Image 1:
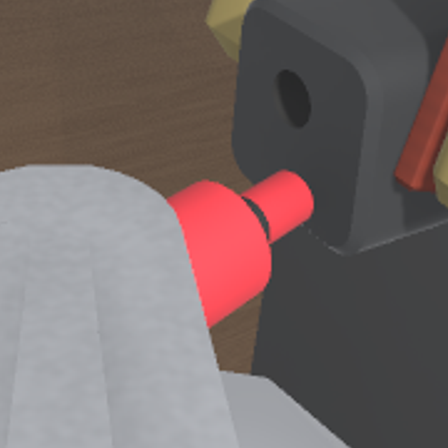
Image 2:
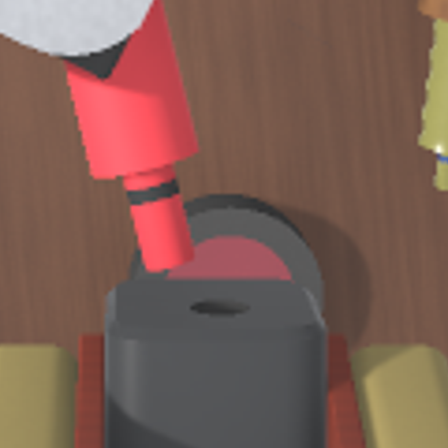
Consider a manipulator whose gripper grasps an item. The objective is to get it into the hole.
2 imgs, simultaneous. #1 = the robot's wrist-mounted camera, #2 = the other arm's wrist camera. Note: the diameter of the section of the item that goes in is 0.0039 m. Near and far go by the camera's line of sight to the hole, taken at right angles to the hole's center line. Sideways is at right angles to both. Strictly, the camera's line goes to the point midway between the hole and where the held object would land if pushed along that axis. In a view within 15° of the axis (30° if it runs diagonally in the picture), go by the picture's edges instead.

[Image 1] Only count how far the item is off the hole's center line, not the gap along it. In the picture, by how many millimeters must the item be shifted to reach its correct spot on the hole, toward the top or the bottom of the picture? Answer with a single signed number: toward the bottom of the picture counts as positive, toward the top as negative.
-6.6 mm
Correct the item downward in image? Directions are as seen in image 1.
No
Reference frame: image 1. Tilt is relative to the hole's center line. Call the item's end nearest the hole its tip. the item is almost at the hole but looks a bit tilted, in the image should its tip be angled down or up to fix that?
its tip should be angled down.
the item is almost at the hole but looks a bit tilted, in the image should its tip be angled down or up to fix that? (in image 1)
its tip should be angled down.
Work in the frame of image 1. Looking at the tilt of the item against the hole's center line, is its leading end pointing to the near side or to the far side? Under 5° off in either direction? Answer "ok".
far side
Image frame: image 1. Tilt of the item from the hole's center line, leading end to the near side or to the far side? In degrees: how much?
far side, 10°
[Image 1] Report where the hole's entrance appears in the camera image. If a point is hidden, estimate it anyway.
[291, 99]
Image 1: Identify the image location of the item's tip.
[292, 195]
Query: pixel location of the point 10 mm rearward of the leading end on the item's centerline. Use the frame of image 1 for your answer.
[201, 252]
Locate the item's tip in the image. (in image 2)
[171, 263]
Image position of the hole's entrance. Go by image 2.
[220, 307]
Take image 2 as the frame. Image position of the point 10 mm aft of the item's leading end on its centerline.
[138, 134]
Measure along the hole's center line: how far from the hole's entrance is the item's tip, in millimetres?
2.0 mm
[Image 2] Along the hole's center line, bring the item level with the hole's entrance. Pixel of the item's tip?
[171, 289]
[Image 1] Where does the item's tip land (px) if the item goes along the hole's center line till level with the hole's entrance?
[313, 188]
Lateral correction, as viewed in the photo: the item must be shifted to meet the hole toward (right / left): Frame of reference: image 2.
Right
